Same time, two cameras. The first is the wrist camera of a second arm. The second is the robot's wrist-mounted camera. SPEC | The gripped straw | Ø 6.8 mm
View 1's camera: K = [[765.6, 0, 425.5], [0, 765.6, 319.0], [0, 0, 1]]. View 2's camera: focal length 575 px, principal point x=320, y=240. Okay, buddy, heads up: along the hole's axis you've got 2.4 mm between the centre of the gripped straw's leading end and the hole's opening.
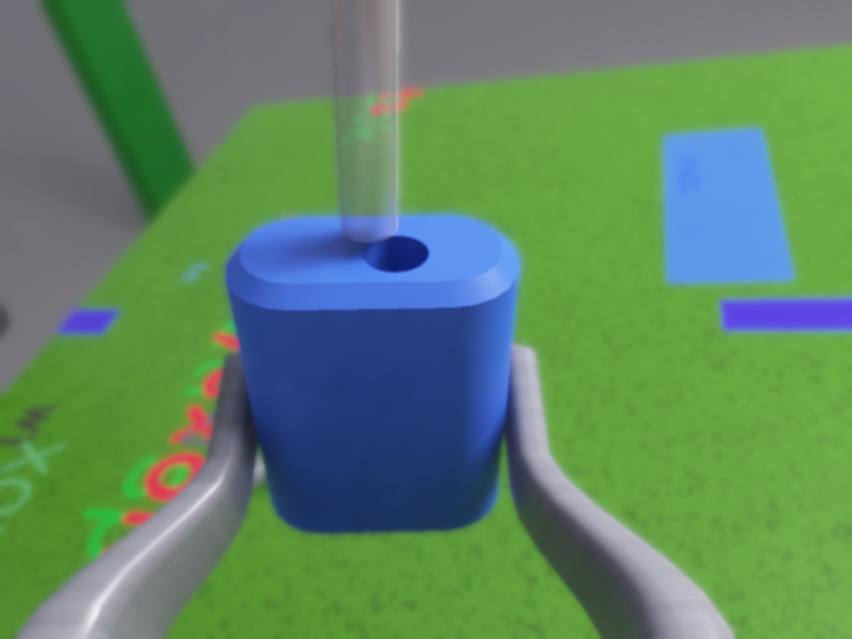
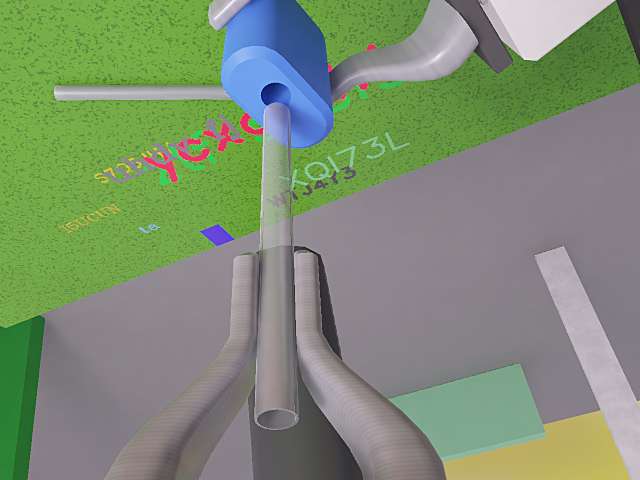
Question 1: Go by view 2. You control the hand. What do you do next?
Swing the gripped straw's rear end 2° away from the camera, pivoting on its tip. Shift the gripped straw 3.8 mm toward the camera. Then push it straight in.
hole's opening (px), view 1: x=395, y=253
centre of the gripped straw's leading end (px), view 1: x=369, y=225
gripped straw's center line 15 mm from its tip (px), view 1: x=365, y=102
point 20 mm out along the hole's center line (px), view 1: x=390, y=85
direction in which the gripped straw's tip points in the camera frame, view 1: [-0.03, 0.76, 0.65]
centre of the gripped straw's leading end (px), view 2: x=277, y=114
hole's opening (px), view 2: x=276, y=95
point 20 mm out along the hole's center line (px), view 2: x=275, y=145
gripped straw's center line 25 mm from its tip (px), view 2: x=276, y=175
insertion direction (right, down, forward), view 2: [-0.05, -0.74, 0.68]
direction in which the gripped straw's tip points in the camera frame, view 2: [-0.05, -0.71, 0.70]
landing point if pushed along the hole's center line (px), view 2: x=277, y=108
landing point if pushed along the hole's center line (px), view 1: x=369, y=242

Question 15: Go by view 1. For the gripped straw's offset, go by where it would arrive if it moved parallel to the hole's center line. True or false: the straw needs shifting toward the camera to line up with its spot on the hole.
True

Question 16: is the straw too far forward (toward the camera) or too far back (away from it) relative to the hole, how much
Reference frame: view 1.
too far back, 2.5 mm

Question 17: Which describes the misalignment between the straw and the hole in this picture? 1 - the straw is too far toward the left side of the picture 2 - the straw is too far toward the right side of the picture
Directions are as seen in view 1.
1

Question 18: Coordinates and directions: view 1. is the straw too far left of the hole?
yes
